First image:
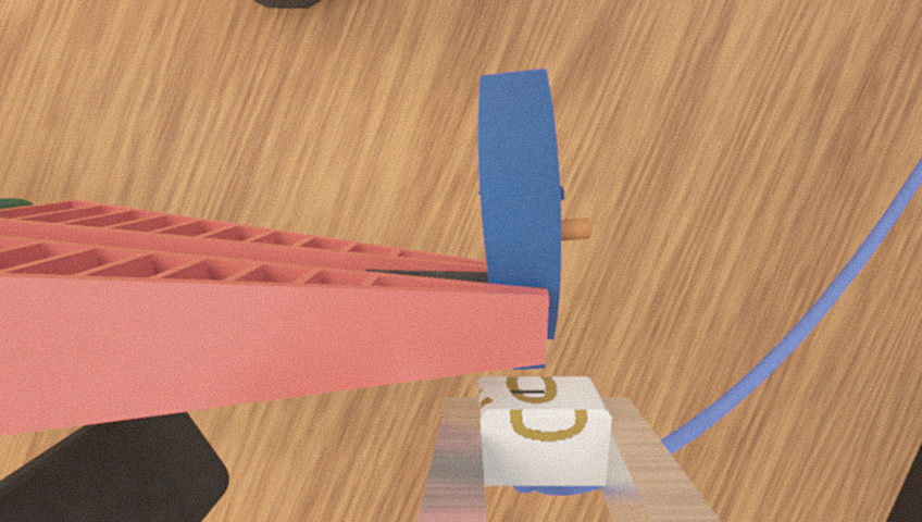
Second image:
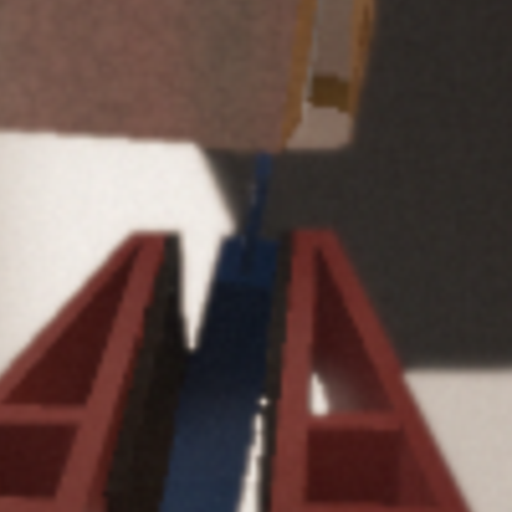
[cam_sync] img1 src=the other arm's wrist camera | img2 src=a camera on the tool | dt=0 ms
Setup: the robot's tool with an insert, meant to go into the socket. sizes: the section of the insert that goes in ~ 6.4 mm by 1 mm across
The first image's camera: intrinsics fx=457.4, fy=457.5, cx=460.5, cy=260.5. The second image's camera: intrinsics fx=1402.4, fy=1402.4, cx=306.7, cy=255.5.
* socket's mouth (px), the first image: (527, 391)
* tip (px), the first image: (529, 367)
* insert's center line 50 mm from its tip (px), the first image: (514, 103)
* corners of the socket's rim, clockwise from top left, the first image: (510, 390), (544, 390), (545, 393), (511, 393)
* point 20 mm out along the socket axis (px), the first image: (531, 297)
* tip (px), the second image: (265, 163)
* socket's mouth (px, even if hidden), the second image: (264, 99)
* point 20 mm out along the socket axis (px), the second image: (266, 325)
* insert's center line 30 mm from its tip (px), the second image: (203, 487)
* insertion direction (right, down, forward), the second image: [0.00, -0.88, -0.48]
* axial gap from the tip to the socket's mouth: 5.3 mm
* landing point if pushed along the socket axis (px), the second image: (264, 99)
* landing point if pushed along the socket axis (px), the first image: (528, 391)

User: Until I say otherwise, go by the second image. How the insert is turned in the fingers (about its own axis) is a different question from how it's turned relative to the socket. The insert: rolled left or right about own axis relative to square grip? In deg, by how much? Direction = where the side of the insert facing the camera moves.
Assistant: 0°

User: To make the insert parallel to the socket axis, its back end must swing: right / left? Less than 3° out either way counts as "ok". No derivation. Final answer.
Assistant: right

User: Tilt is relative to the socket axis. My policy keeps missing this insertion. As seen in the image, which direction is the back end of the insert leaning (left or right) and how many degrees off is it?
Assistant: Left, 11 degrees

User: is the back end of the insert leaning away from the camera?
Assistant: no

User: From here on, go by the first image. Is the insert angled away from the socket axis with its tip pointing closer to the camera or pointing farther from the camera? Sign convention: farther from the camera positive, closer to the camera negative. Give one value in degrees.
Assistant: 11

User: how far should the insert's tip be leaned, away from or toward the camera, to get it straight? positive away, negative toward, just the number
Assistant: -11°
